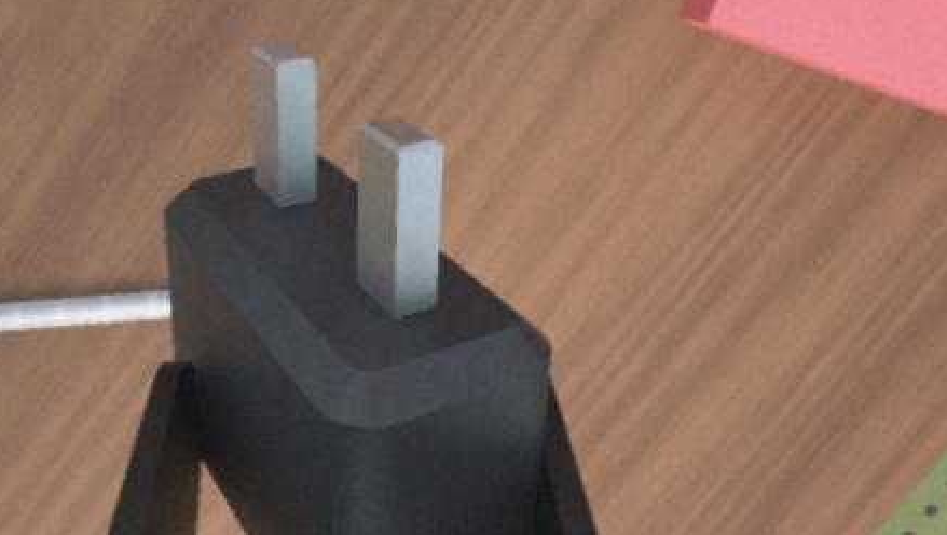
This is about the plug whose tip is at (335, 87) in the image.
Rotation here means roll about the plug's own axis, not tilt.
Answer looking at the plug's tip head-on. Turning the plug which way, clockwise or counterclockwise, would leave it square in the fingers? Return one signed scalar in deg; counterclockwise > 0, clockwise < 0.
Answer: -29
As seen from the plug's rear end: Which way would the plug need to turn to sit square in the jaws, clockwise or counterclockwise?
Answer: counterclockwise
